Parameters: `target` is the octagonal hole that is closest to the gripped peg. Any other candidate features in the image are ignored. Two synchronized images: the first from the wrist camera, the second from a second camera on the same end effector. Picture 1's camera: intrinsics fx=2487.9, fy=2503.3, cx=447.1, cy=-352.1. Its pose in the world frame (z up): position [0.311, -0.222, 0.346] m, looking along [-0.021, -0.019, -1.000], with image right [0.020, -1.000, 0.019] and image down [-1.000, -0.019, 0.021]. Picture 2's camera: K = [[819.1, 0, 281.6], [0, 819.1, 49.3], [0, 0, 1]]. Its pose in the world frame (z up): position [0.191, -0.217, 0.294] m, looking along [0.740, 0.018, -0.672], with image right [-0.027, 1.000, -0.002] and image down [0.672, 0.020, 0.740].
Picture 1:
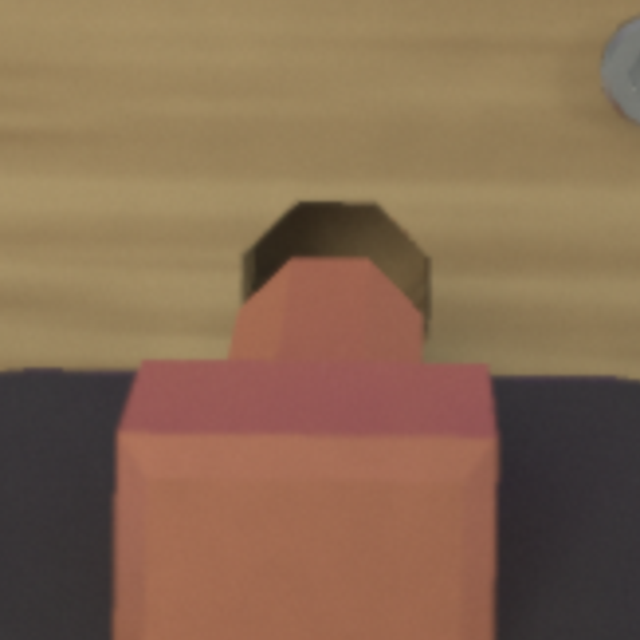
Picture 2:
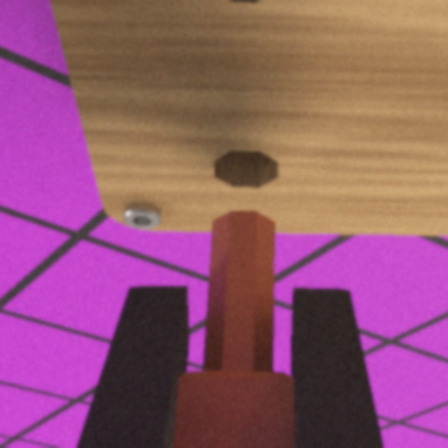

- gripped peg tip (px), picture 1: [329, 348]
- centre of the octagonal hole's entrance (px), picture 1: [334, 296]
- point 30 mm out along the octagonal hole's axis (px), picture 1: [310, 552]
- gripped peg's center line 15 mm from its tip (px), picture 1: [317, 474]
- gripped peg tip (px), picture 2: [244, 225]
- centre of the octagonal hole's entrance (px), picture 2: [245, 170]
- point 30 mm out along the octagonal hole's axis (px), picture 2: [236, 411]
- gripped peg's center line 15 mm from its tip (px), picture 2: [239, 346]
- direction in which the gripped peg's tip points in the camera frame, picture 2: [0.00, -0.74, 0.67]
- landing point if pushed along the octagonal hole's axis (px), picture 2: [246, 170]
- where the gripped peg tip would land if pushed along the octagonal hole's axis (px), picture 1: [334, 293]
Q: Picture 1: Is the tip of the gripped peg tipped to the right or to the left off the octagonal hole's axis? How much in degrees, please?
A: 0°
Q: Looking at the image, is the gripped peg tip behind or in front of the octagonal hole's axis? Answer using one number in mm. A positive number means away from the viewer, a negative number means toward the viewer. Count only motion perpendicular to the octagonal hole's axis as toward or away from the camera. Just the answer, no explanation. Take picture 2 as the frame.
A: 0
